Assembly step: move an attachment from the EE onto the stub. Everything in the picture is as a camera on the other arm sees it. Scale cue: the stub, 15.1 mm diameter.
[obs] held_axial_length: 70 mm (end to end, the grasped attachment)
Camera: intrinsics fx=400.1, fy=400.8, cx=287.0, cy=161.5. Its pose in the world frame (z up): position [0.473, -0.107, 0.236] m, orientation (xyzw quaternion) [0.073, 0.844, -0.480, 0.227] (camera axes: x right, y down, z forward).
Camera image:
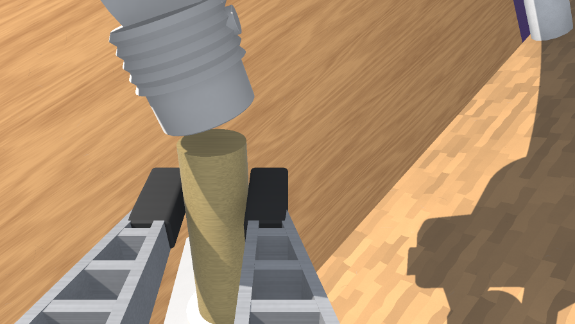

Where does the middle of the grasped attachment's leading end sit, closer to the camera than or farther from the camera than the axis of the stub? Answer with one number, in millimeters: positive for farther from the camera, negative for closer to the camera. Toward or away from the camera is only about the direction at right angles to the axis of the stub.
0.0

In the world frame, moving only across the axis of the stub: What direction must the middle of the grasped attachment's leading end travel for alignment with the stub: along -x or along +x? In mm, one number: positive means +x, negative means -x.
0.0

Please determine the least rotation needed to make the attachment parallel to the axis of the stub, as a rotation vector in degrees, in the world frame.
[5, -16, 1]

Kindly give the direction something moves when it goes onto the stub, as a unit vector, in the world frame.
[0.44, 0.10, -0.89]

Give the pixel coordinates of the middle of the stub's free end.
(211, 141)

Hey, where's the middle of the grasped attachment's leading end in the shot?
(209, 112)

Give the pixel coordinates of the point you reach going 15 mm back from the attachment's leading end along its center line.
(179, 43)

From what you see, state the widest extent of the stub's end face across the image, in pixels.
70

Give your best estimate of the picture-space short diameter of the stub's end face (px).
27

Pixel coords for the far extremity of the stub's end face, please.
(210, 129)

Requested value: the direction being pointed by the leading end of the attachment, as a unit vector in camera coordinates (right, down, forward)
[0.29, 0.83, 0.48]

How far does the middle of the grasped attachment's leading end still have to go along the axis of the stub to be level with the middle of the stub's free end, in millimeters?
6.9 mm

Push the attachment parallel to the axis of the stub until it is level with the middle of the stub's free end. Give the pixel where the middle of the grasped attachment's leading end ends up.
(211, 141)

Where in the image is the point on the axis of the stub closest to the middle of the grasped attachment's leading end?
(209, 112)
